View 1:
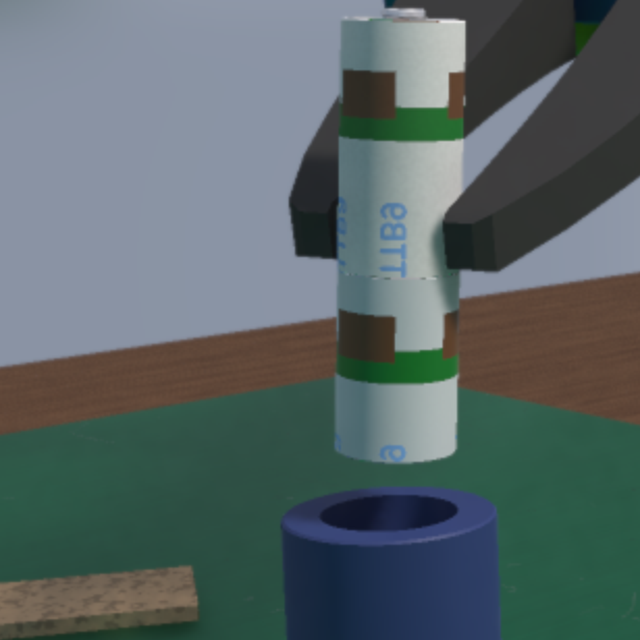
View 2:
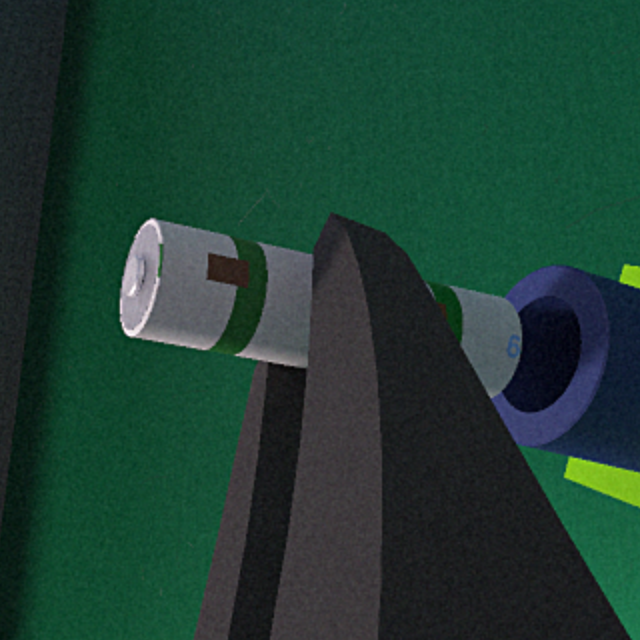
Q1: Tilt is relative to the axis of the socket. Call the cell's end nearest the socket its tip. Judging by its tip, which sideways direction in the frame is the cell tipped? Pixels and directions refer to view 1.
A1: Left

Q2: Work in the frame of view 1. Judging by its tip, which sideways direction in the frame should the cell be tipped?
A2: Right

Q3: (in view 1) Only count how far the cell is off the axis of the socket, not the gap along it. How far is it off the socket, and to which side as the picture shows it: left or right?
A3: 1.4 mm to the right

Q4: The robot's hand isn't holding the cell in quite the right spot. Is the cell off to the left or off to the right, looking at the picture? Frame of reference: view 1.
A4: It's off to the right.

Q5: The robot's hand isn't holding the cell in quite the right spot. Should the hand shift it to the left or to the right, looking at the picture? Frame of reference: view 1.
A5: It should shift it to the left.
